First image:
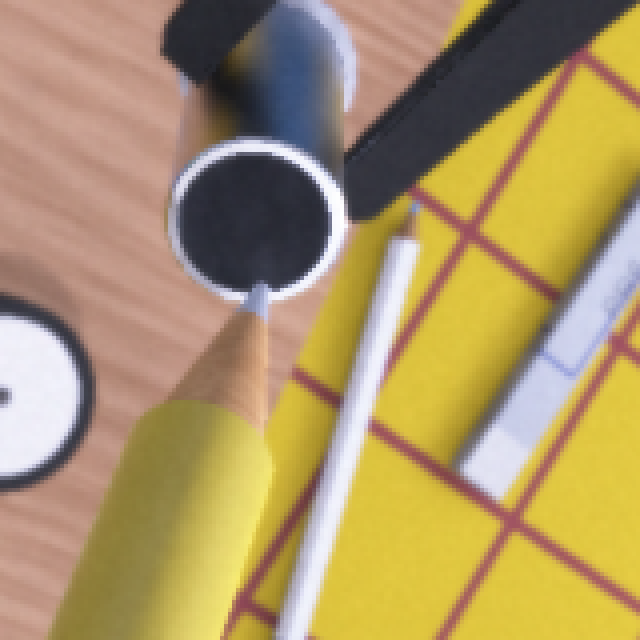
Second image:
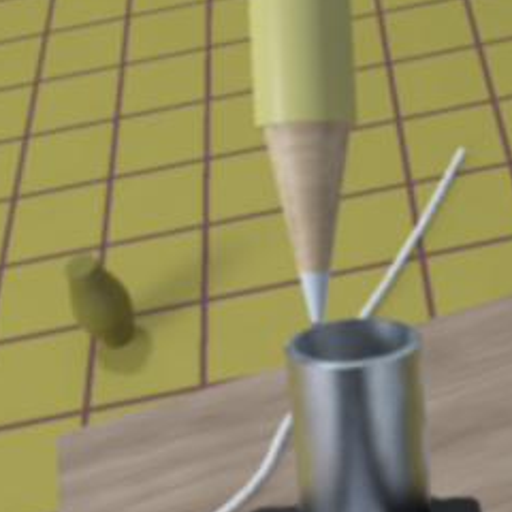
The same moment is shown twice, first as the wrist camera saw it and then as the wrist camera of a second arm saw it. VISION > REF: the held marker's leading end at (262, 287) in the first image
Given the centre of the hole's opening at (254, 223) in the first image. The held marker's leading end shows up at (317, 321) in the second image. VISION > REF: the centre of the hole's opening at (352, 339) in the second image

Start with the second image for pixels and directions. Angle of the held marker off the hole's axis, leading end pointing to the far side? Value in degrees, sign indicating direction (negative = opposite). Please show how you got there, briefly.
If it were straight, the held marker would be seen about 71° from end-on
It's seen about 87° from end-on
Its back end leans 87 - 71 = 16° to the far side, so its leading end points to the near side
Final answer: -16
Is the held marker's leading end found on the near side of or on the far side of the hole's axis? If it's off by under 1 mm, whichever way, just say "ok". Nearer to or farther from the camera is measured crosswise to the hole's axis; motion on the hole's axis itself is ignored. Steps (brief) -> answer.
The second image: leading end at (317, 321), hole at (352, 339)
The first image: leading end at (262, 287), hole at (254, 223)
Let g be the gap along the axis, d the offset away from the second image's camera, and s the offset to the right in the second image
s ≈ -4.5 mm
In the second image it looks 2.8 mm out along the axis: 0.94 g + 0.34 d + 0.01 s = 2.8
In the first image it looks 6.4 mm out along the axis: 0.39 g + 0.78 d - 0.48 s = 6.4
Solving: g = 1.3 mm, d = 4.8 mm
Final answer: far side
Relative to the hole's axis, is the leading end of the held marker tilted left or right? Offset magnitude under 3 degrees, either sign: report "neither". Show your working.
Leading end at (317, 321)
30 mm back along its center line: (306, 101)
If it were straight, that would be at (298, 102)
The difference has a component of 6.5 px right
At about 7.59 px/mm, that's 6.5 / 7.59 = 0.9 mm
Its back end leans asin(0.9 / 30) = 2° that way, so its leading end points left
Final answer: neither
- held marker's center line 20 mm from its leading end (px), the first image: (216, 412)
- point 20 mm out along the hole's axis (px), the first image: (247, 309)
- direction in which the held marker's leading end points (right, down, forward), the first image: [0.21, -0.62, 0.76]
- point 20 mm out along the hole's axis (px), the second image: (341, 192)
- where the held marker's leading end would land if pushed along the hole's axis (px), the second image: (318, 330)
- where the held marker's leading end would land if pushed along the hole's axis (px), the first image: (262, 282)
